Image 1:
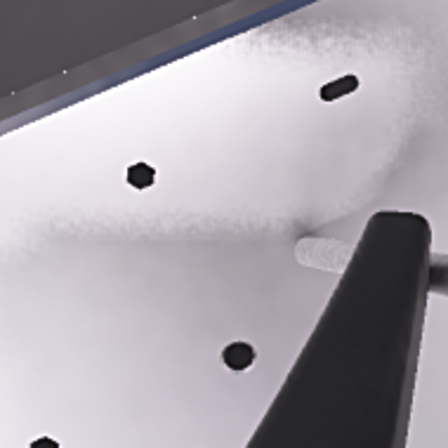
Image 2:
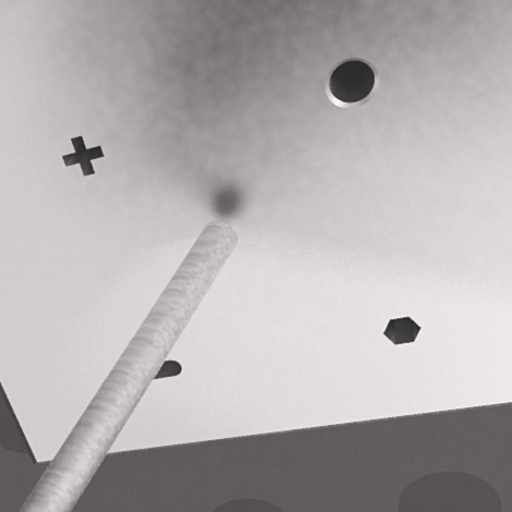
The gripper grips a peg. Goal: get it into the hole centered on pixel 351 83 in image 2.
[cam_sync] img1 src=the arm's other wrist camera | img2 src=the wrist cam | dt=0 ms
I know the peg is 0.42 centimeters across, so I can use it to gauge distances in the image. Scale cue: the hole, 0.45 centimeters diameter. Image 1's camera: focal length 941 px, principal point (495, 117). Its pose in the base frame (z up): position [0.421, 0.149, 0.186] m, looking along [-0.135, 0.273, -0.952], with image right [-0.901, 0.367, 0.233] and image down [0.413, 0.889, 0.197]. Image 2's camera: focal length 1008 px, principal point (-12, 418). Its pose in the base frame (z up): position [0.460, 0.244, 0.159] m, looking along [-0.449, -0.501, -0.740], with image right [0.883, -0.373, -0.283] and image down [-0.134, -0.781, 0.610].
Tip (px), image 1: (308, 251)
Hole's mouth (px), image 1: (238, 357)
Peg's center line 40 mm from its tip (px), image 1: (420, 270)
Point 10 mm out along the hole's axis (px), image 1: (236, 389)
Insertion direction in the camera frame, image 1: [-0.23, -0.20, 0.95]
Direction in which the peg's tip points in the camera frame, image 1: [-0.47, 0.07, 0.88]
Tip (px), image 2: (220, 235)
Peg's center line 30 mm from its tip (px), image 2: (99, 425)
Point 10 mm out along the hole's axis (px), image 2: (350, 121)
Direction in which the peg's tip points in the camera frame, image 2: [0.51, -0.72, 0.47]
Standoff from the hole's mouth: 4.0 mm
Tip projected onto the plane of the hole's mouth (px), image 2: (224, 219)
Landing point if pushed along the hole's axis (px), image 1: (307, 242)
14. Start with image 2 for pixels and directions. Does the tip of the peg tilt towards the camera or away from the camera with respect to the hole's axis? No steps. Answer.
Towards
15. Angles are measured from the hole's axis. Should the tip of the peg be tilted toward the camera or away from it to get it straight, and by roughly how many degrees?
Away from the camera, 15°
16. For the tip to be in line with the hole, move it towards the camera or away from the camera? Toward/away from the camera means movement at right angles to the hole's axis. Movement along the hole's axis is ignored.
Towards
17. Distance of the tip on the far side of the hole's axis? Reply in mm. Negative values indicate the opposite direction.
16.9
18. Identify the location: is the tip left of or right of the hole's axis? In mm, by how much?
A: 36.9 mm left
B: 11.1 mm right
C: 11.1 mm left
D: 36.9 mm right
C
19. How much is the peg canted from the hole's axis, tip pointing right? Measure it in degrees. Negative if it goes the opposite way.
16
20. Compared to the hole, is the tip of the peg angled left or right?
Right.
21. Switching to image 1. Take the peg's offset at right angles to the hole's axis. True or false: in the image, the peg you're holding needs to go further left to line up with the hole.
True
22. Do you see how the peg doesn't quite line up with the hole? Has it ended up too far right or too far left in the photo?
It's ended up too far right.
